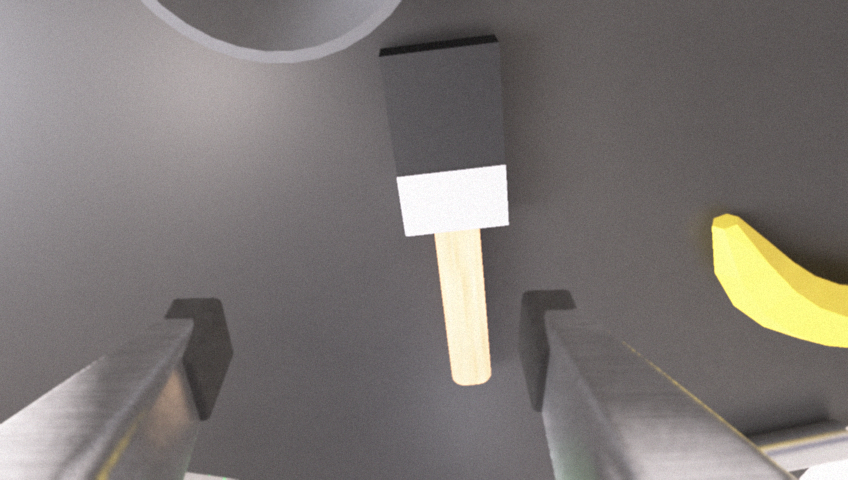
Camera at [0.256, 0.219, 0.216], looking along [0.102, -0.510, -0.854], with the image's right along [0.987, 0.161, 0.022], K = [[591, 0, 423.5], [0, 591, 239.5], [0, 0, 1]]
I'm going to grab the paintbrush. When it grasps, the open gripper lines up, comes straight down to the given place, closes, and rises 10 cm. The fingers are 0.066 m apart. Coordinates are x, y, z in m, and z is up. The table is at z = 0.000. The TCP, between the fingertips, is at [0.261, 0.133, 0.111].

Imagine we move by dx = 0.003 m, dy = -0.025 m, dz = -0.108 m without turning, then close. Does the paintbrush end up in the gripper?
No

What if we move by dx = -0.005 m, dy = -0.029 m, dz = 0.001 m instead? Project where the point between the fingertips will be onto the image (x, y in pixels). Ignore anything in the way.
[339, 412]

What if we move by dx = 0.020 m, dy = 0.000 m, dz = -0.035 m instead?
[451, 251]

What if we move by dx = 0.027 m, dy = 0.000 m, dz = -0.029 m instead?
[477, 267]

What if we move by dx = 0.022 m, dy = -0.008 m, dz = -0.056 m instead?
[447, 238]

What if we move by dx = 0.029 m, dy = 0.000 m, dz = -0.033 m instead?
[484, 259]

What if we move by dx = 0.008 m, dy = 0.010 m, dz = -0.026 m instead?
[413, 233]

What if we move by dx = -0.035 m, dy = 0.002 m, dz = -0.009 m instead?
[225, 274]

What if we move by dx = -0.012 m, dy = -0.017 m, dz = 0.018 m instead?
[304, 434]
